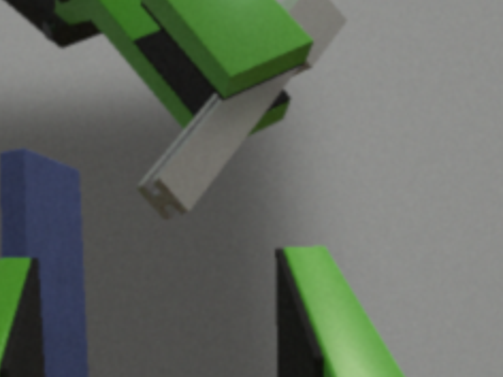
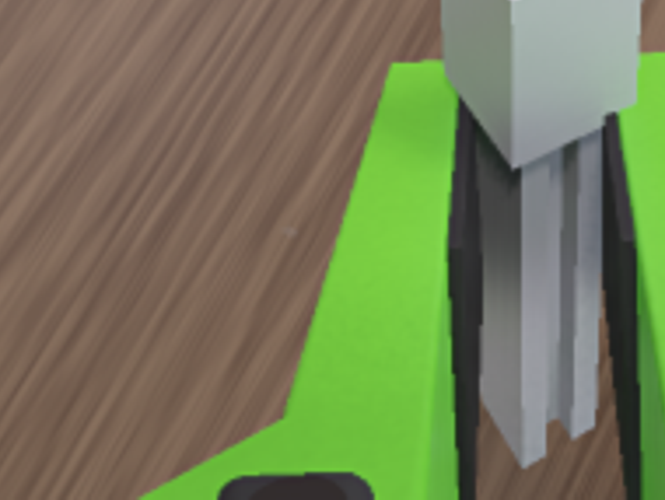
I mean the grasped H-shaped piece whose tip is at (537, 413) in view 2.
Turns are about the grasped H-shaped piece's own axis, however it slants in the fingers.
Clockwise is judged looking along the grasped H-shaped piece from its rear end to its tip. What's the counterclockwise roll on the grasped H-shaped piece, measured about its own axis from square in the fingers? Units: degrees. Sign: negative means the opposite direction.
+29.5
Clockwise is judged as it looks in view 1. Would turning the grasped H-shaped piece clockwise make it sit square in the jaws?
no
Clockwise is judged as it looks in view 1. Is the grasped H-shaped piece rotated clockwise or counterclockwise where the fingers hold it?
clockwise
